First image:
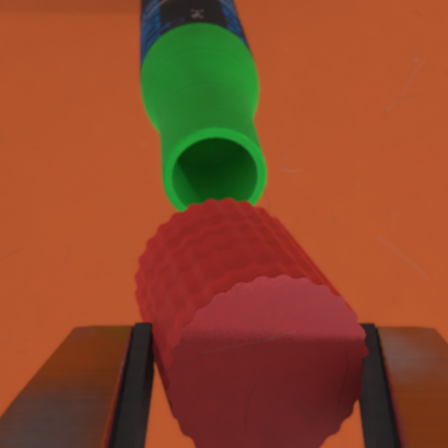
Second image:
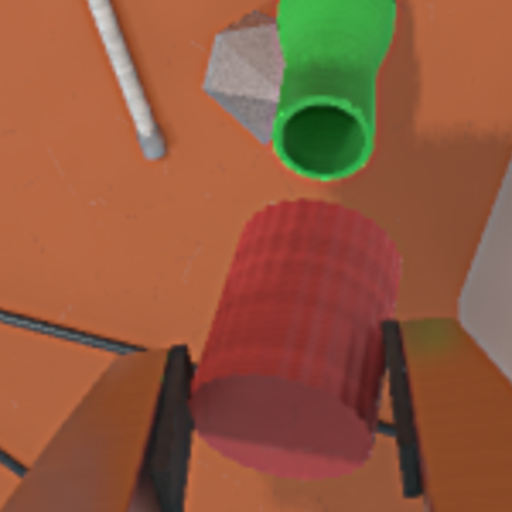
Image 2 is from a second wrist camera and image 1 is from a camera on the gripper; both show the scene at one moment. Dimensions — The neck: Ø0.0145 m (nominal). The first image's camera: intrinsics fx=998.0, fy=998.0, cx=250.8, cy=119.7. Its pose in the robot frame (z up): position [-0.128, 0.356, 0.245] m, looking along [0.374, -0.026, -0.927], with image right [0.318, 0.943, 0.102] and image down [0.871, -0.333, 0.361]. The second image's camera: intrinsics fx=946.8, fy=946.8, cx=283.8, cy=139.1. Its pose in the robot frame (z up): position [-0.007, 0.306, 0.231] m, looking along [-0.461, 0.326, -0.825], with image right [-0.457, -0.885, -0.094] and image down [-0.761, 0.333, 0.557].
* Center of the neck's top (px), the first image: (214, 177)
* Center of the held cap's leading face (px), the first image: (218, 279)
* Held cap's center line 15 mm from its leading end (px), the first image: (249, 335)
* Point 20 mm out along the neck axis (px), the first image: (226, 246)
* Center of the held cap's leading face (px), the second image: (319, 256)
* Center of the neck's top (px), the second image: (322, 139)
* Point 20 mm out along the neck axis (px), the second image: (312, 230)
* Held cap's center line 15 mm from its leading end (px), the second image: (294, 362)
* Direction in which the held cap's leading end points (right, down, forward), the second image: [0.21, -0.67, 0.72]
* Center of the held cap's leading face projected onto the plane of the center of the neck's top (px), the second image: (331, 134)
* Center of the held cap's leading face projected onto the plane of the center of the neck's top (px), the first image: (205, 183)
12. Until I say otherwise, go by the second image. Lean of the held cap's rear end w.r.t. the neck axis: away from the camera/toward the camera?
Away
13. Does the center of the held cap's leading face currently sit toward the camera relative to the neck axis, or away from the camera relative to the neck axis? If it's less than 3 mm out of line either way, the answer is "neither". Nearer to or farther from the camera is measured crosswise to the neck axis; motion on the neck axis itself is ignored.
neither
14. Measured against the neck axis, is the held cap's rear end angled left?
Yes
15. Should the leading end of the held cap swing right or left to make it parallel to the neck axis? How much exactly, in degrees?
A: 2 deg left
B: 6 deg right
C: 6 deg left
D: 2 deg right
C
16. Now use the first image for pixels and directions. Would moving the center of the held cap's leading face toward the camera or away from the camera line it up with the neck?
Toward
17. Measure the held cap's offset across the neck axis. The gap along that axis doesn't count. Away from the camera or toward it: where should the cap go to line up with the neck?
Toward it
